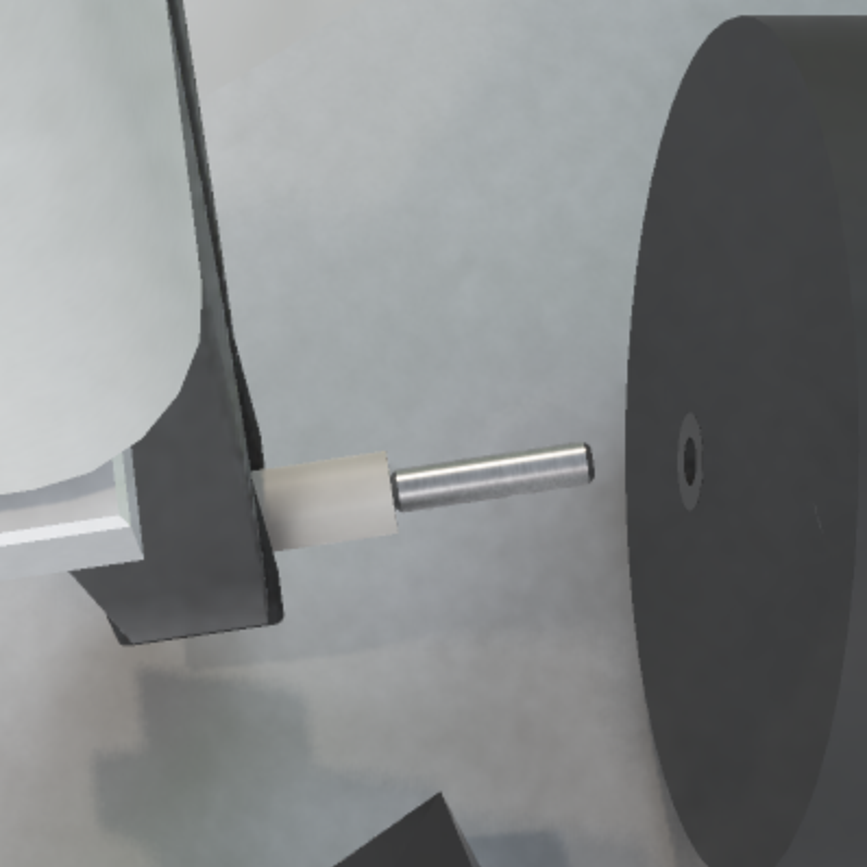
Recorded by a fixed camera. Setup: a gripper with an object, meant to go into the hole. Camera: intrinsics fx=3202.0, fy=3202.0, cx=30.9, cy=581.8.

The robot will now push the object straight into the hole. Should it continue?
No. Swing the object's tail end 8° toward the top of the picture and 10° toward the viewer, pivoting on its tip. Then guide it straight in.
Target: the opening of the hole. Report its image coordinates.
(690, 461)
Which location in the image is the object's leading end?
(592, 461)
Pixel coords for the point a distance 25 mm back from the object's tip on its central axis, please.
(315, 503)
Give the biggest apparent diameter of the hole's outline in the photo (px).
49 px
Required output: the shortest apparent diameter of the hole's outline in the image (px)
12 px
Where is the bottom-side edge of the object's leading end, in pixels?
(594, 477)
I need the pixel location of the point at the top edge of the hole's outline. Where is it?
(690, 437)
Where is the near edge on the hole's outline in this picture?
(696, 461)
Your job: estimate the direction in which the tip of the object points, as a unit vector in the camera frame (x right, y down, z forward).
[0.98, -0.15, -0.13]
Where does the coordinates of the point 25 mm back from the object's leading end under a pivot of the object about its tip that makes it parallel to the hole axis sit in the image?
(314, 463)
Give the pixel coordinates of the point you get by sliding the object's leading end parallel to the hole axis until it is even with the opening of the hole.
(690, 461)
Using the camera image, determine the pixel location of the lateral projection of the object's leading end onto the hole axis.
(592, 462)
